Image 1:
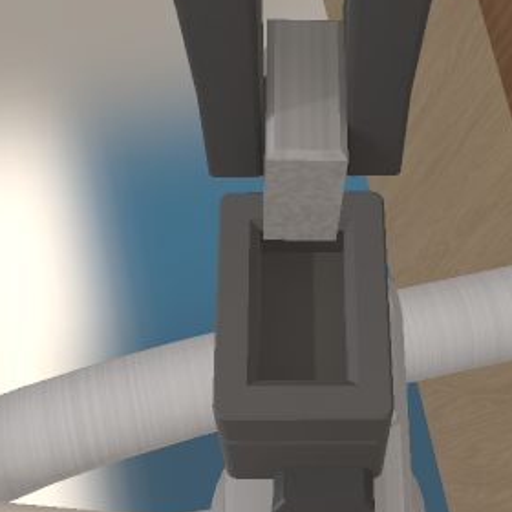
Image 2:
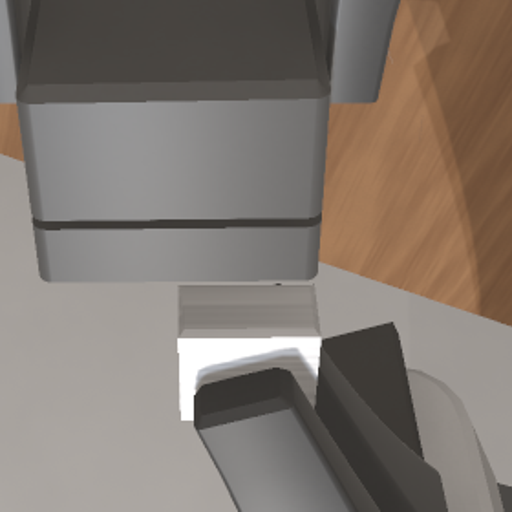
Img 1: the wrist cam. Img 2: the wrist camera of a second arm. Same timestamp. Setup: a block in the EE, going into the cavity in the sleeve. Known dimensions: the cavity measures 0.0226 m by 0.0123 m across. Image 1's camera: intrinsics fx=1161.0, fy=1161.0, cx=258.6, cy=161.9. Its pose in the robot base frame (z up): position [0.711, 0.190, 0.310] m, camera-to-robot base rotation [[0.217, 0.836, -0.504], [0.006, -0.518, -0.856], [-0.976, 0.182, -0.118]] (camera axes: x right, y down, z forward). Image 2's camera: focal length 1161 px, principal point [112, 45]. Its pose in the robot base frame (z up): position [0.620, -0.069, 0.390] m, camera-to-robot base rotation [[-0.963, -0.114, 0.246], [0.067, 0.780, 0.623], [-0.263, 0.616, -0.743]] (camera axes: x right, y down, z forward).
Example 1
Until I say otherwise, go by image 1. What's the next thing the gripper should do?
Tilt the block's rear end 3° left, pivoting on its leading end. Move the block 9 mm to the near side. Then guide it straight in.
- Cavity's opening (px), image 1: [302, 298]
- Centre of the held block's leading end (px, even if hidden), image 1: [298, 176]
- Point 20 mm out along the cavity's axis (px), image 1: [301, 232]
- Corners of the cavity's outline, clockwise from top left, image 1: [258, 226], [344, 225], [349, 376], [256, 376]
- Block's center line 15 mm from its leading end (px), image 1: [304, 113]
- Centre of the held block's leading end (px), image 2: [247, 307]
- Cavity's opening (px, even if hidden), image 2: [177, 214]
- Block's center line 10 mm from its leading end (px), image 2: [246, 351]
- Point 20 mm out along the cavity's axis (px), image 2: [180, 317]
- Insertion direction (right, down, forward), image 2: [-0.05, -0.81, -0.59]
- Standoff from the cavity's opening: 18 mm
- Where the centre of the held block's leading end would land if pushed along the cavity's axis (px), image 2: [249, 215]
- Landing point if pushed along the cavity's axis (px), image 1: [299, 238]
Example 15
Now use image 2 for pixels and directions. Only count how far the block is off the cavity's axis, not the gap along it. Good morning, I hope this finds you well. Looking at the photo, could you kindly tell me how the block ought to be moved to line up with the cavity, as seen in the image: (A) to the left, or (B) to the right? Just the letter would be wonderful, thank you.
A
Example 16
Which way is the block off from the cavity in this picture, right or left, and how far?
Right, 9 mm
